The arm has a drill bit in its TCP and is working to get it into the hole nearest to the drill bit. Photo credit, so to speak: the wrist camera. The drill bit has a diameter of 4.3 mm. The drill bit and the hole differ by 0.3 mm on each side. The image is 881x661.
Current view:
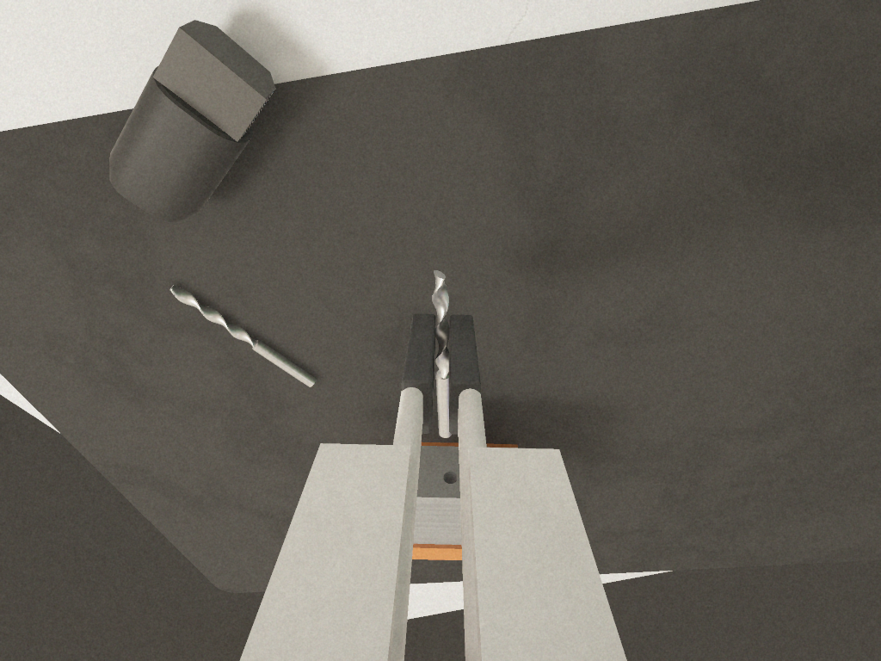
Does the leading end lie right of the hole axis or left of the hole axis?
Left
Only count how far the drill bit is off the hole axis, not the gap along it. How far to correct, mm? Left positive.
-2.2 mm
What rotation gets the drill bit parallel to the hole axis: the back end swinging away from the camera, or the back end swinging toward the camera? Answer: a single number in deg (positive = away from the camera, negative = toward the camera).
1
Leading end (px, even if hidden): (445, 433)
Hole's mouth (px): (450, 477)
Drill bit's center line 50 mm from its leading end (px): (440, 312)
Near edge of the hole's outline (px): (450, 483)
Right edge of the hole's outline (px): (457, 477)
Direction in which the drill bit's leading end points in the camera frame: [0.03, 0.75, 0.66]
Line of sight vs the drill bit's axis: 37 degrees
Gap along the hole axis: 24.6 mm
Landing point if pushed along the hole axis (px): (444, 477)
